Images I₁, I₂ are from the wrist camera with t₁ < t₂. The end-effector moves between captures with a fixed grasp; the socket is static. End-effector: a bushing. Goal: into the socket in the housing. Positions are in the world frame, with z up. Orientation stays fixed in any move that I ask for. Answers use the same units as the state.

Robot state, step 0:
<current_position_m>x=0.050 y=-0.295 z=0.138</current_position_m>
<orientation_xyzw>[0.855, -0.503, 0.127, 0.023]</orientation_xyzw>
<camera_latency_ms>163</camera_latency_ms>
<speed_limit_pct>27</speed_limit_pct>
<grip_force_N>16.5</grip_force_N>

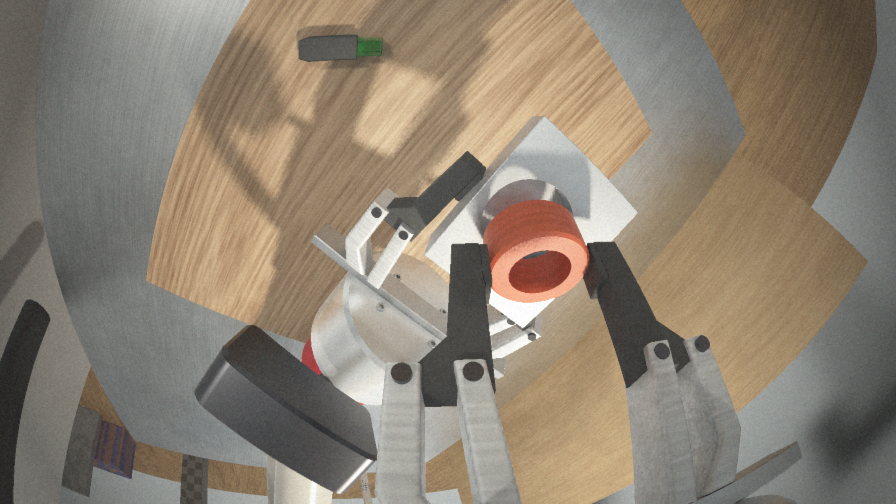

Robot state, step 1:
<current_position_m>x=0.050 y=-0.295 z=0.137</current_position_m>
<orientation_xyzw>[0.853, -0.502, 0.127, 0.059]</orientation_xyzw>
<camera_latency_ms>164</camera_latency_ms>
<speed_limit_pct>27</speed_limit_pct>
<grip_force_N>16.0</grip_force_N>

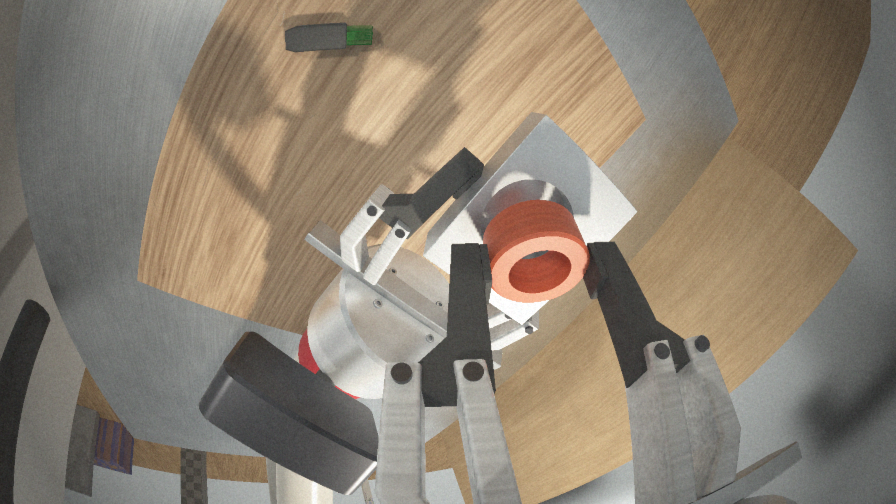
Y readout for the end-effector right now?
-0.295 m

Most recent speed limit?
27%

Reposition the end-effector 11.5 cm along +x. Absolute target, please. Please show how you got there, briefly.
Now at x=0.050 y=-0.295 z=0.137
Move by x=0.115 y=0.000 z=0.000
x: 0.050 + 0.115 = 0.165
y: -0.295 + 0.000 = -0.295
z: 0.137 + 0.000 = 0.137
Final answer: x=0.165 y=-0.295 z=0.137
